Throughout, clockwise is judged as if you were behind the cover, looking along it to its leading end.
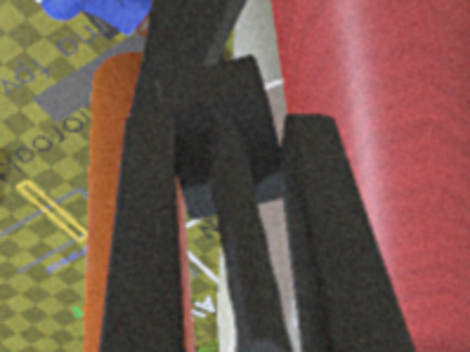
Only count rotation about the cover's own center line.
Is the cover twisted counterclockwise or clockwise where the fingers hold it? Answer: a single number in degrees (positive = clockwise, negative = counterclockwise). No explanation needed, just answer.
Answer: -16.1
